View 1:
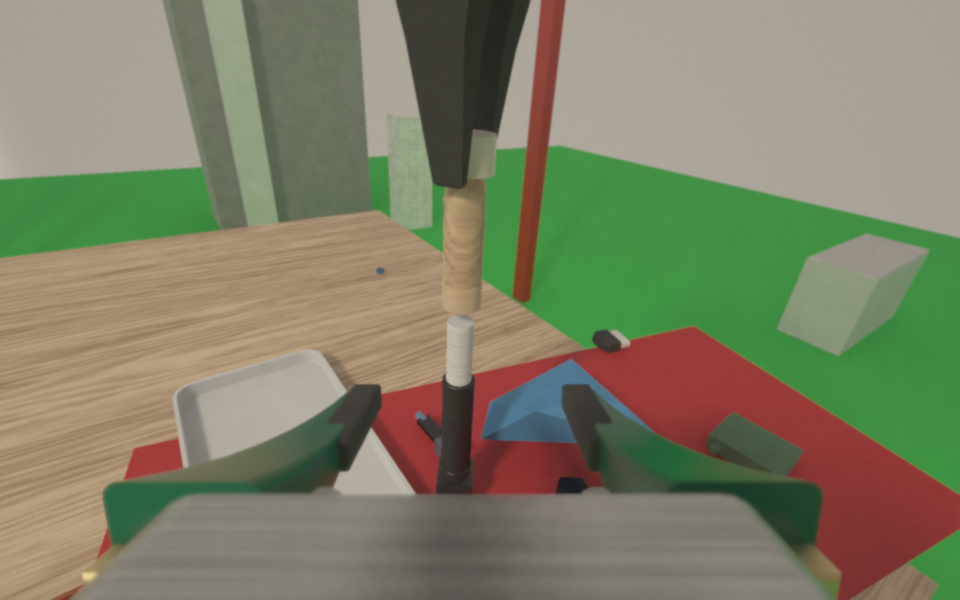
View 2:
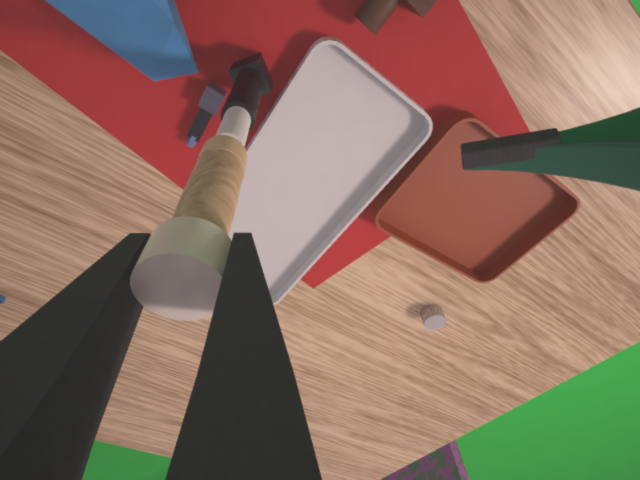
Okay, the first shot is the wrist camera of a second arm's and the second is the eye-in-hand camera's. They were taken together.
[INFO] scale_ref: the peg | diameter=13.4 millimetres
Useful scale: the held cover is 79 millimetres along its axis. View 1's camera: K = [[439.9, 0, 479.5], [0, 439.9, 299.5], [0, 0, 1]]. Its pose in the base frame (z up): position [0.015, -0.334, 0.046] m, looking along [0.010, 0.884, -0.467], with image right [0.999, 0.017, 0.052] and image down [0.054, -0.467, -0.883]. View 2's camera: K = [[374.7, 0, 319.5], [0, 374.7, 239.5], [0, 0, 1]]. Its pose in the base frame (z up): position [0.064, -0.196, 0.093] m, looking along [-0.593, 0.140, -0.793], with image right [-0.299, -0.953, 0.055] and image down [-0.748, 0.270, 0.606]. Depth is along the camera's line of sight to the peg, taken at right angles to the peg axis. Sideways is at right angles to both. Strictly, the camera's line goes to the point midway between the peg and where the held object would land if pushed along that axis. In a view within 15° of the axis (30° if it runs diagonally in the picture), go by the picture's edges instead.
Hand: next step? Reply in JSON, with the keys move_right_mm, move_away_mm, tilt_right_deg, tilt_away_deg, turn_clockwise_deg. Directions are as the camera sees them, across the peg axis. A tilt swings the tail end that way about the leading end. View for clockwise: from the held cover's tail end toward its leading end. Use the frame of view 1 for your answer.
{"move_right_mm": 0.0, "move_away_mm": 0.0, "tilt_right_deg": 0, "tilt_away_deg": 0, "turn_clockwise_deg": 0}
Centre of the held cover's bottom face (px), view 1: (461, 305)
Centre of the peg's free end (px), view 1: (460, 321)
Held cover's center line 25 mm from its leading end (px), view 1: (463, 257)
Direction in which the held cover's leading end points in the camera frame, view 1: [-0.05, 0.88, 0.47]
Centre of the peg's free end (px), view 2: (228, 147)
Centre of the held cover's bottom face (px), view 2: (225, 156)
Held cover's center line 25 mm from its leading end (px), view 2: (215, 185)
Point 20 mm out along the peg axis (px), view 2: (221, 168)
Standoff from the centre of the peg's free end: 9.0 mm
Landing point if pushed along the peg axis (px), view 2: (228, 147)
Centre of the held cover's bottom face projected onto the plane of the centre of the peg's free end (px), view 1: (460, 321)
